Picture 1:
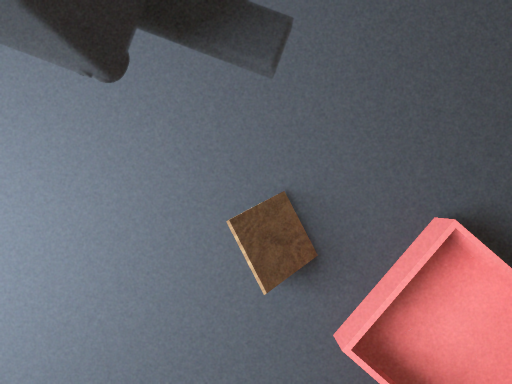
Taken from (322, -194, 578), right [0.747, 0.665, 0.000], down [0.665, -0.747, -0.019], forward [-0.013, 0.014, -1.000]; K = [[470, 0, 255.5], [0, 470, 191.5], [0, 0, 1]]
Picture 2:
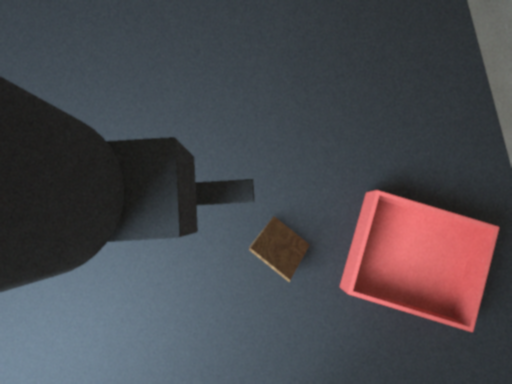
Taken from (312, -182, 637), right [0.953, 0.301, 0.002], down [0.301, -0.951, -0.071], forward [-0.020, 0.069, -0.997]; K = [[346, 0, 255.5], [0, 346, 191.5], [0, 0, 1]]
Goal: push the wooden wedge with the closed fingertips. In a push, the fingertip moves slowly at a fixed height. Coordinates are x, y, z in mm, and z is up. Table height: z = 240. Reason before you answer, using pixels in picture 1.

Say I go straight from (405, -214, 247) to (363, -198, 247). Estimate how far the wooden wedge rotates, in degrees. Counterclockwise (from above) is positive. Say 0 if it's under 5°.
Center of mass: (266, 242)
Path: (325, 301) to (295, 243)
Looking along the push, its line passes 18 mm right of the center of mass.
Pushing on the right turns it counterclockwise.
Answer: 25
